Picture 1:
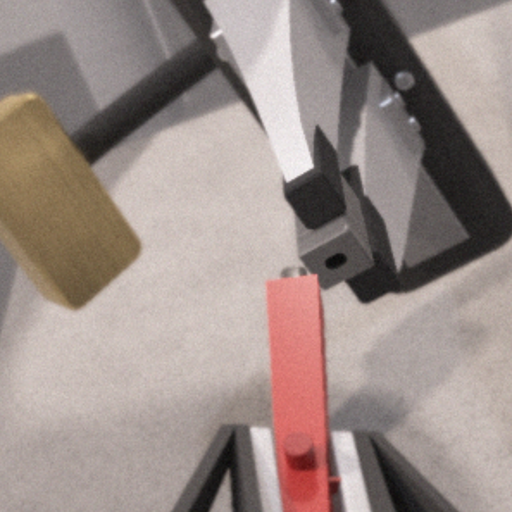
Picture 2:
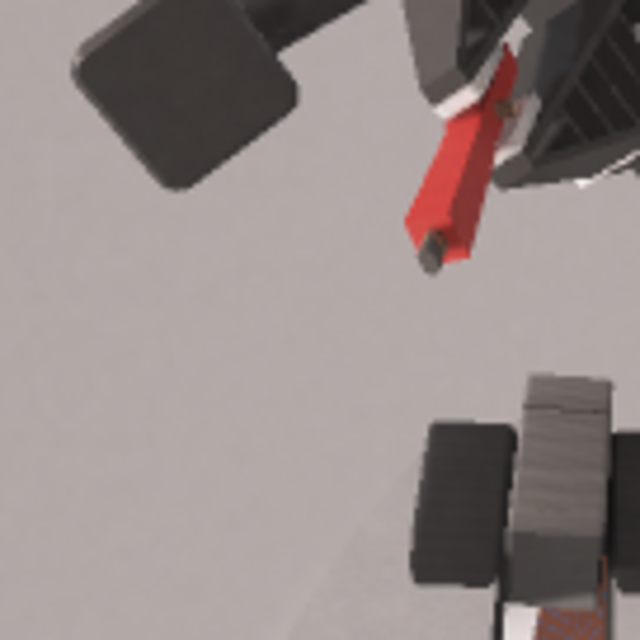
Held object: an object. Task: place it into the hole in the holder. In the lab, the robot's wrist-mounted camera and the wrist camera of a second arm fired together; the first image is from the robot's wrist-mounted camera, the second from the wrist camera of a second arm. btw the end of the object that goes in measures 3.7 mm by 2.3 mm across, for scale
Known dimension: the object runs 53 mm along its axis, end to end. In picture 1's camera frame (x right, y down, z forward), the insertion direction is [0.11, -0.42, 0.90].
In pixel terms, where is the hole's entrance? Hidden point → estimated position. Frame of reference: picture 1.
[336, 261]
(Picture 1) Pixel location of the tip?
[293, 272]
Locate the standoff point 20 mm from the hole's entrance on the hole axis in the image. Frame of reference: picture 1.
[347, 330]
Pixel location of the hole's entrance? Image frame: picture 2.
[568, 413]
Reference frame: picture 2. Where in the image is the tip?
[428, 263]
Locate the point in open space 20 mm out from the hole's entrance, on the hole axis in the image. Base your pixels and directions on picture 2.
[577, 307]
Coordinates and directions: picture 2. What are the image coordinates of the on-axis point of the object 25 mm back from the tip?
[466, 155]
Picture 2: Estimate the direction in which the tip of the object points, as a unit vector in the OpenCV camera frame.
[-0.11, 0.69, -0.71]
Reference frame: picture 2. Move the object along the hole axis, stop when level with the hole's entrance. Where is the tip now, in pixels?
[392, 413]
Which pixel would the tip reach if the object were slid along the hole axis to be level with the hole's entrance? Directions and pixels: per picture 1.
[285, 176]
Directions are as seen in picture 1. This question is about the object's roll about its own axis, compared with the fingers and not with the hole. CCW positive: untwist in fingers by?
-17.0°
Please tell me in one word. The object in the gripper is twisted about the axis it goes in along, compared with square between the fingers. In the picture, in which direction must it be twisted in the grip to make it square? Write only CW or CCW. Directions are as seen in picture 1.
CW
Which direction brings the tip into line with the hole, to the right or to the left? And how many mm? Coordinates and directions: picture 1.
7 mm right
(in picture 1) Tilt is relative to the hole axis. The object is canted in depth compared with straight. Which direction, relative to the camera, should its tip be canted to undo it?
Away from the camera
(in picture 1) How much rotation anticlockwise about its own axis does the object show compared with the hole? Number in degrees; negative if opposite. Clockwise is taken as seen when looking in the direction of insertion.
-22.9
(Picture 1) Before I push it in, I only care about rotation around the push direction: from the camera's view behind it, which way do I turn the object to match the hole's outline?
Counterclockwise
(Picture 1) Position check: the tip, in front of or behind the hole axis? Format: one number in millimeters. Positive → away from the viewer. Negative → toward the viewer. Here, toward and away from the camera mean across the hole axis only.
-18
